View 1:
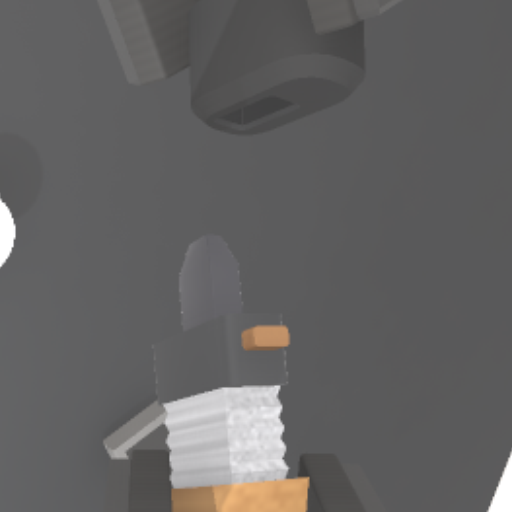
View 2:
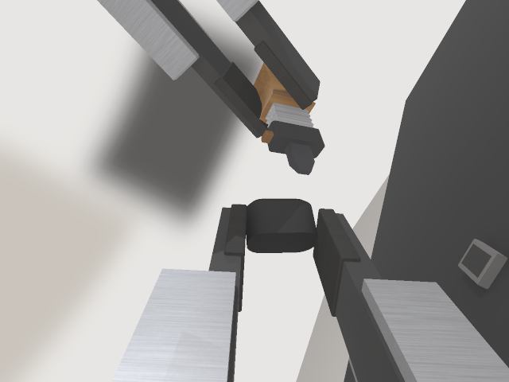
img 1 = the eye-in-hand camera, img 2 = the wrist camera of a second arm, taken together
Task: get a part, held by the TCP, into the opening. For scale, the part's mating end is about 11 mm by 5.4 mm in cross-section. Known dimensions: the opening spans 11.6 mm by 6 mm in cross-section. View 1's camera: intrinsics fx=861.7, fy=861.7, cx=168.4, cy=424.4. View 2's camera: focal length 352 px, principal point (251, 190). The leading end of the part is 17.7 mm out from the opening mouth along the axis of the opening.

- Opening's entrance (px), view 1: (256, 114)
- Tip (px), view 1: (204, 240)
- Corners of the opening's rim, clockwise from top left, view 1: (216, 121), (271, 97), (297, 106), (242, 129)
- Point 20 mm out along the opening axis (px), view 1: (260, 241)
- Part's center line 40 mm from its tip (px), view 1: (226, 482)
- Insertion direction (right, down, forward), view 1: [-0.03, -1.00, 0.03]
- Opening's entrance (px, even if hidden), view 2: (285, 206)
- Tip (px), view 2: (304, 172)
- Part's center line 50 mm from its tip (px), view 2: (282, 100)
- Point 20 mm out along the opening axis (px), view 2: (279, 169)
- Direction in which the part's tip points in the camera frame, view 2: [0.15, 0.80, -0.58]
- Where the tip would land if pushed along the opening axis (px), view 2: (311, 204)
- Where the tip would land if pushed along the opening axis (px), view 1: (201, 134)
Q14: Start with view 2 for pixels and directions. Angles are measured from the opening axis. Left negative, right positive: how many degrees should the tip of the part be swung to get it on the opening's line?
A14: -4°
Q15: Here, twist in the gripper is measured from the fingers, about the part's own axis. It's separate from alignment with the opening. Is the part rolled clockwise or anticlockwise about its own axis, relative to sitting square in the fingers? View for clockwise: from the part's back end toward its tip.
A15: Clockwise
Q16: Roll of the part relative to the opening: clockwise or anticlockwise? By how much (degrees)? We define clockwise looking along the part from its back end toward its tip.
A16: Anticlockwise, 15°
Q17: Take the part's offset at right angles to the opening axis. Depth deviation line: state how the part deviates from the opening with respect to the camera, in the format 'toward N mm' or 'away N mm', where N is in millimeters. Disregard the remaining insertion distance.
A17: away 2.7 mm
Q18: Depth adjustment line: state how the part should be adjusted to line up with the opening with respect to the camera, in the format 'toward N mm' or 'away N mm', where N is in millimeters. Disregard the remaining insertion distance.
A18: toward 2.7 mm
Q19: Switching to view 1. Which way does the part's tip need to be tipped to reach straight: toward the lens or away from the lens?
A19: Toward the lens, by 2°.
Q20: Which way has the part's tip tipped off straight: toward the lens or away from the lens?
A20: Away from the lens, by 2°.
